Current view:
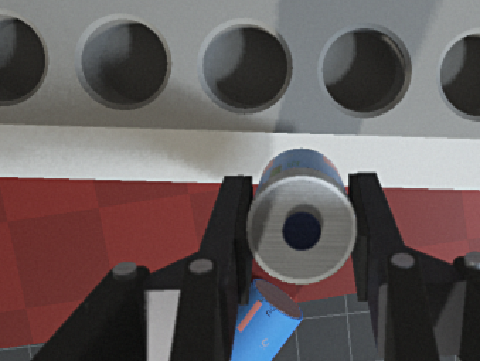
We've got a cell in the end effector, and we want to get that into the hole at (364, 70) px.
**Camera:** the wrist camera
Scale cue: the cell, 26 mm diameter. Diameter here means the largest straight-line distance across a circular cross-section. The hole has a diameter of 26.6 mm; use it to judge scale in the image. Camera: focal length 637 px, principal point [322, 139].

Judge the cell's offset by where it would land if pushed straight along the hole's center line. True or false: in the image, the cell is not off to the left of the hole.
False

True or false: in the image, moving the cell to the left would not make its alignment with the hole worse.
False

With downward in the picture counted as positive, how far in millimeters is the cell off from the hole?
+36.6 mm

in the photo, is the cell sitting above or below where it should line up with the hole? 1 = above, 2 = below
2

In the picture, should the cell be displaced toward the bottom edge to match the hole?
No
